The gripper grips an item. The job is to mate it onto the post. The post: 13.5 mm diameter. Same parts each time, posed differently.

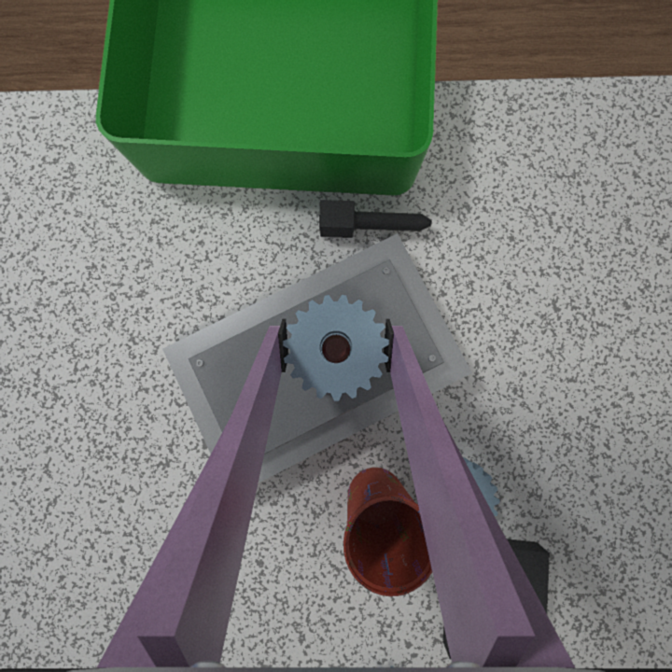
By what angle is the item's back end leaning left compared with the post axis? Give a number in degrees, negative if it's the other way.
0
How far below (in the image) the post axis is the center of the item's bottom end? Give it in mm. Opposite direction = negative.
0.0
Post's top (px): (336, 348)
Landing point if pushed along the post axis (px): (336, 348)
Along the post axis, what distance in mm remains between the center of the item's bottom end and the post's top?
Can't tell exactly when looking along the axis: about 0 to 4 mm. A look from the side would help.

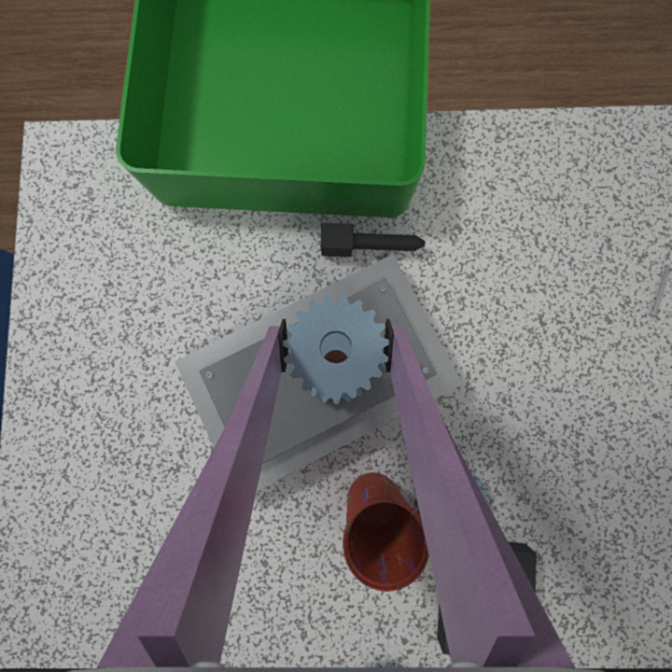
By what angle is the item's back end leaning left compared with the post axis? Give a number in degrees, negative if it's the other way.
0
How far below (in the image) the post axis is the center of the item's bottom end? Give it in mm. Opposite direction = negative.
-6.1
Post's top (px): (335, 362)
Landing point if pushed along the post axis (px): (336, 350)
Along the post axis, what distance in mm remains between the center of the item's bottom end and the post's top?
Can't tell exactly when looking along the axis: about 1 to 20 mm. A look from the side would help.

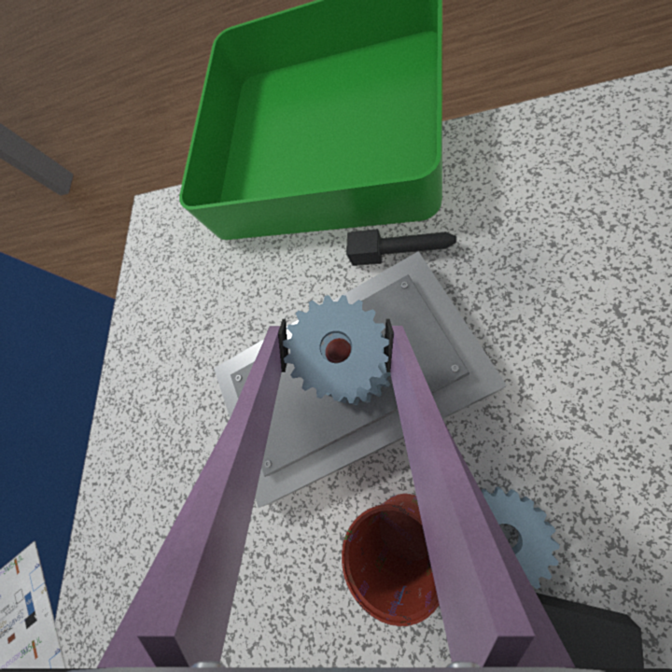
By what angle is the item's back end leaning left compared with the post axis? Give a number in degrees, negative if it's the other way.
-17
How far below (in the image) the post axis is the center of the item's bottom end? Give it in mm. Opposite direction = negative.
1.0
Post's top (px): (337, 350)
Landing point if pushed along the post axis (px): (340, 352)
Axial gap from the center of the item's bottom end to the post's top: 8.0 mm

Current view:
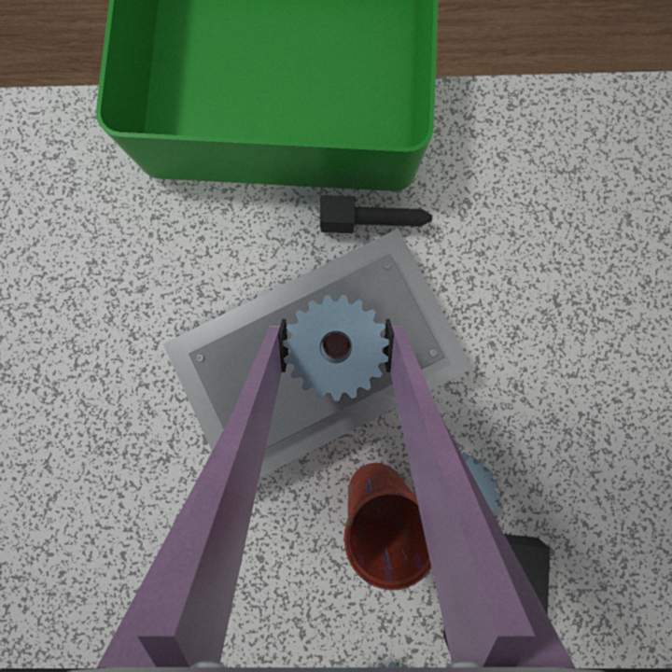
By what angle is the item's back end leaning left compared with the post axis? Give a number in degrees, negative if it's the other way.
0
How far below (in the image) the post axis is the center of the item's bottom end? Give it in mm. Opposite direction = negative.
2.9
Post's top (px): (336, 342)
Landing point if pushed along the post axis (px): (336, 348)
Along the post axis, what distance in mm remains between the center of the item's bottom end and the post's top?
Can't tell exactly when looking along the axis: about 0 to 3 mm. A look from the side would help.
